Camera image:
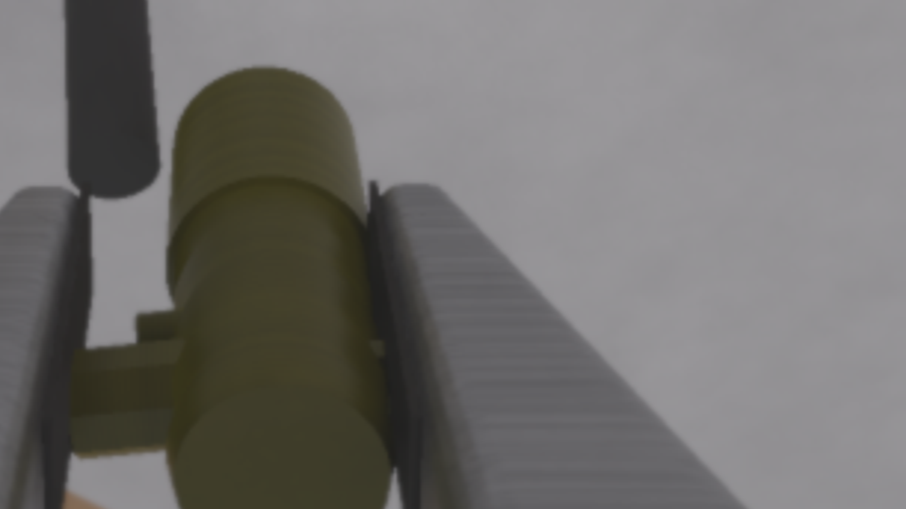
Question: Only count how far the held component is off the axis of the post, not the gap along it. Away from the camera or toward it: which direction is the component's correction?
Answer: Away from the camera.

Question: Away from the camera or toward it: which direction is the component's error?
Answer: Toward the camera.

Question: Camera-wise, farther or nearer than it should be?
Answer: Nearer

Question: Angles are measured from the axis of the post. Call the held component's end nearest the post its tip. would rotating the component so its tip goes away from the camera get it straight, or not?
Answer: no

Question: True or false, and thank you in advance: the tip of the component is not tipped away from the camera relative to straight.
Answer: False

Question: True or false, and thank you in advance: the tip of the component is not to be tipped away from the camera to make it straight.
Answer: True

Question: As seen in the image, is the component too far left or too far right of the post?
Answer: Too far right

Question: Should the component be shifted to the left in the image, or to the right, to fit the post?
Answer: It should be shifted to the left.

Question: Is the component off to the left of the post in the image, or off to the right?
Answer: It's off to the right.

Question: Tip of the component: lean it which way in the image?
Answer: Left

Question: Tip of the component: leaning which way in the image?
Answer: Right
